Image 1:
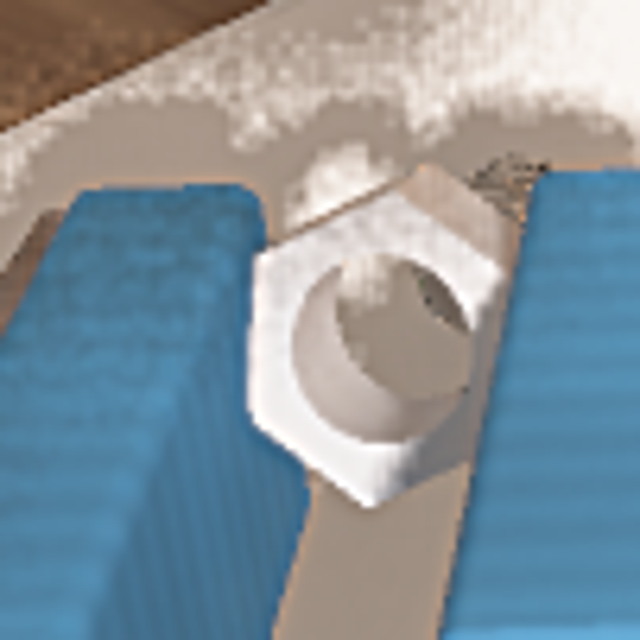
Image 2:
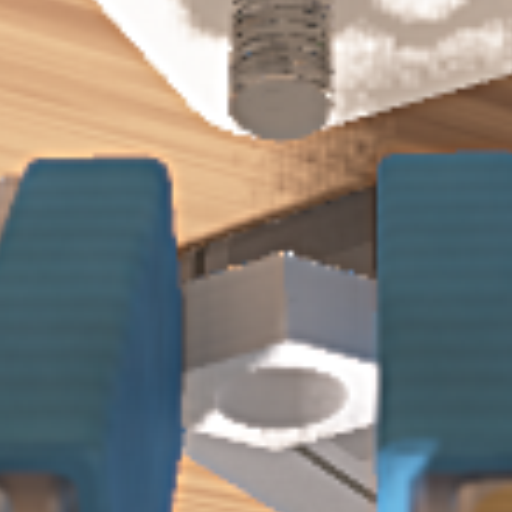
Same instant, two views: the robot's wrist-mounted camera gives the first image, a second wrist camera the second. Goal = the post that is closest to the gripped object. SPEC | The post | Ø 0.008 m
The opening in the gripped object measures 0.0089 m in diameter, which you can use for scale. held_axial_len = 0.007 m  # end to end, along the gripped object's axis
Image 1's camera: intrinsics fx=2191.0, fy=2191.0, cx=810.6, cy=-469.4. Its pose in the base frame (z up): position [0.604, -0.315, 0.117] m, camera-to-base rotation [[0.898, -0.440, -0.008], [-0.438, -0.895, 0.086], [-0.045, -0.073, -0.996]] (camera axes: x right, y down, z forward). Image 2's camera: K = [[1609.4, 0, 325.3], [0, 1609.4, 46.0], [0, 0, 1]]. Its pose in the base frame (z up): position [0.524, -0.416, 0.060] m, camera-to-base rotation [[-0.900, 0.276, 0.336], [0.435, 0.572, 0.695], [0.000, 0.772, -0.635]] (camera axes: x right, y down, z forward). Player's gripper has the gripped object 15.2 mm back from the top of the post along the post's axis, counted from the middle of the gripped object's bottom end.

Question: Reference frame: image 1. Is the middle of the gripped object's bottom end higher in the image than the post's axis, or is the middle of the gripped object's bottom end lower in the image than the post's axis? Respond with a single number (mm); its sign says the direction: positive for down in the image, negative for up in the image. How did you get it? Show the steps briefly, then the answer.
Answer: Leading end at [421, 308], post at [481, 267]
Gap along the axis ≈ 15.2 mm
Pushed straight on, it lands at [480, 233]
Its miss has a component of 33.6 px up in the image
Scale that way ≈ 17.77 px/mm
Offset = 33.6 / 17.77 = 1.9 mm
=> -1.9
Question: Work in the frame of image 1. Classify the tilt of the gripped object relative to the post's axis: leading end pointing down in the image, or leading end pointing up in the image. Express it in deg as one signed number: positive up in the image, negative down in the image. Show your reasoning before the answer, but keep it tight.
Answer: Leading end at [421, 308]
10 mm back along its center line: [360, 370]
If it were straight, that would be at [373, 369]
The difference has a component of 1.2 px down in the image
At about 22.27 px/mm, that's 1.2 / 22.27 = 0.1 mm
Its tail end leans asin(0.1 / 10) = 1° that way, so its leading end points up in the image
=> 1
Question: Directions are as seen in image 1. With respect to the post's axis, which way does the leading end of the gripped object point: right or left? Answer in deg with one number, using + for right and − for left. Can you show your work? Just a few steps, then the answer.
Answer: Leading end at [421, 308]
10 mm back along its center line: [360, 370]
If it were straight, that would be at [373, 369]
The difference has a component of 12.5 px left
At about 21.5 px/mm, that's 12.5 / 21.5 = 0.6 mm
Its tail end leans asin(0.6 / 10) = 3° that way, so its leading end points right
=> 3
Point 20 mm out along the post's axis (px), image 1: [400, 375]
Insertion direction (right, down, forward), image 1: [0.04, 0.07, 1.00]
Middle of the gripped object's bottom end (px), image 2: [277, 307]
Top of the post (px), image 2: [279, 111]
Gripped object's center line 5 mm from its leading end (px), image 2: [280, 374]
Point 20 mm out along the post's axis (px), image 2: [274, 357]
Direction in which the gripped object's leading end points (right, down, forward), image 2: [-0.06, -0.77, 0.64]
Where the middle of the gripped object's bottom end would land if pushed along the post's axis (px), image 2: [281, 127]
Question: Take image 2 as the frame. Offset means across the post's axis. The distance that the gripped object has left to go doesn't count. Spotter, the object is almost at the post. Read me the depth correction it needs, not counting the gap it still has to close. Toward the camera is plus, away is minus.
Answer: +1.9 mm
